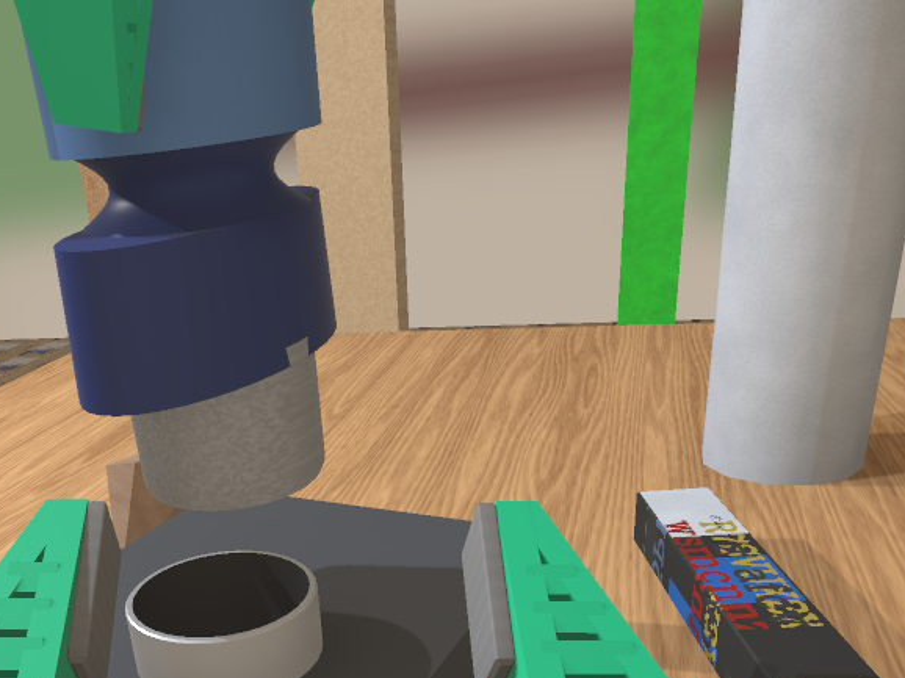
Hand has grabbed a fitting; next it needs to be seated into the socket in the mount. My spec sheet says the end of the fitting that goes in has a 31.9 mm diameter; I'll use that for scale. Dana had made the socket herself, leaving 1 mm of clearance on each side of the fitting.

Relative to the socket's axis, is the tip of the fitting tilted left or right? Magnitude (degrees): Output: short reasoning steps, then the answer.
Tip at [235, 473]
50 mm back along its center line: [189, 166]
If it were straight, that would be at [194, 165]
The difference has a component of 4.9 px left
At about 6.63 px/mm, that's 4.9 / 6.63 = 0.7 mm
Its upper end leans asin(0.7 / 50) = 1° that way, so its tip points right
Final answer: Right, 1°
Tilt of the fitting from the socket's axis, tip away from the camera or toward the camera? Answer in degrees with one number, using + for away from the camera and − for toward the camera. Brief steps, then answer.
If it were straight, the fitting would be seen about 70° from end-on
It's seen about 68° from end-on
Its upper end leans 70 - 68 = 2° toward the camera, so its tip points away from the camera
Final answer: 2
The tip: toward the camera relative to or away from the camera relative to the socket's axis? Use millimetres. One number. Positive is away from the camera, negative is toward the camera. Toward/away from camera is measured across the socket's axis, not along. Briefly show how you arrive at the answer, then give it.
Tip at [235, 473], socket at [220, 591]
Gap along the axis ≈ 24.4 mm
Pushed straight in, it lands at [251, 595]
Its miss has a component of 8.4 px toward the camera
Scale that way ≈ 2.43 px/mm
Offset = 8.4 / 2.43 = 3.5 mm
Final answer: -3.5
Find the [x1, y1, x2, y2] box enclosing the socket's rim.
[132, 552, 308, 637]
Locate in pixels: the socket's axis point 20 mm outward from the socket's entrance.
[206, 493]
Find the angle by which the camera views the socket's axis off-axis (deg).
63°
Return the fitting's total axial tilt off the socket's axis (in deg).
2°
